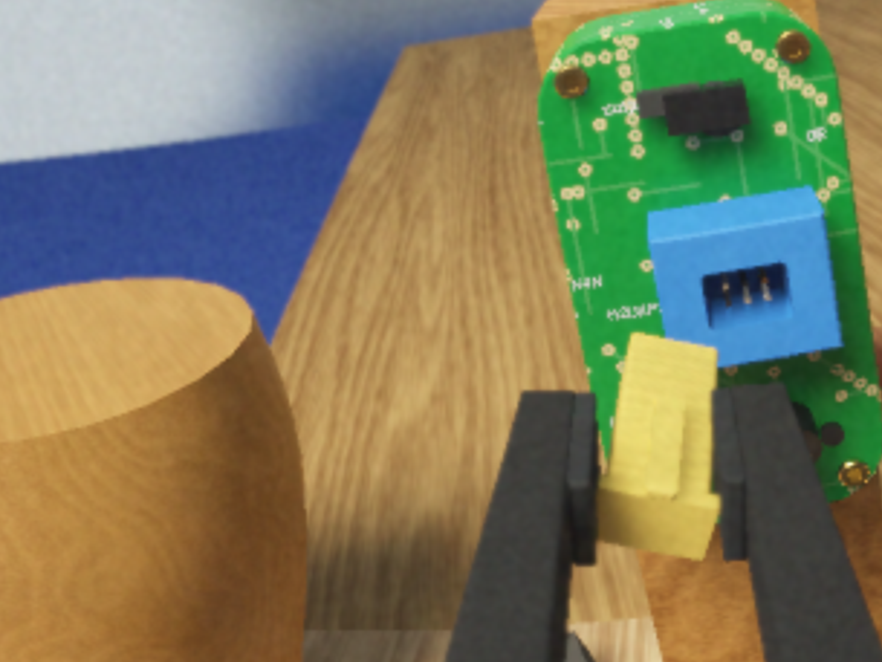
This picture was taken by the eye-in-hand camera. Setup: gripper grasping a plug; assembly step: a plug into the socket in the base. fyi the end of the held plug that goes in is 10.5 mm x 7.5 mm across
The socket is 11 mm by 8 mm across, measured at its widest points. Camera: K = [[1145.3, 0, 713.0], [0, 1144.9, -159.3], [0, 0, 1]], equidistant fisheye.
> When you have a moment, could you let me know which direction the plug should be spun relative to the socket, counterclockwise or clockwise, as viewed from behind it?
Counterclockwise

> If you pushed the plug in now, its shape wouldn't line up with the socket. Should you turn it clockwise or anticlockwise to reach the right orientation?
Turn it anticlockwise.

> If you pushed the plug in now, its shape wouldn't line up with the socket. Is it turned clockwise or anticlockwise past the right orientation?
It's turned clockwise past it.

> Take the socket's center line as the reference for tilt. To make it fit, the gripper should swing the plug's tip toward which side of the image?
Left

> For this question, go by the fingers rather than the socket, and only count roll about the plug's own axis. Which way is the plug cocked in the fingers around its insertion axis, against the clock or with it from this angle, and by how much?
With the clock, 12°

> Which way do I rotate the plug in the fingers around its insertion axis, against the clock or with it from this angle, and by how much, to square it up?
Against the clock, 12°

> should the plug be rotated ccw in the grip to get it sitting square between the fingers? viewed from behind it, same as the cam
yes

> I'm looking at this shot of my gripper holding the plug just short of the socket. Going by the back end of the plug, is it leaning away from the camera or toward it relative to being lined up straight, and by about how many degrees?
Away from the camera, 12°

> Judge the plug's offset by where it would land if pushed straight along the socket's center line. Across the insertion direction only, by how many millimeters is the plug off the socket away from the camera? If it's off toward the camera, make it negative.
+4 mm

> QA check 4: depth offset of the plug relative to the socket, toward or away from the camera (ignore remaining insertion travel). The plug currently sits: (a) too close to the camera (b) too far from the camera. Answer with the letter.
b

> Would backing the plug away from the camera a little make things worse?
Yes

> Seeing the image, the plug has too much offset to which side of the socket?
The left
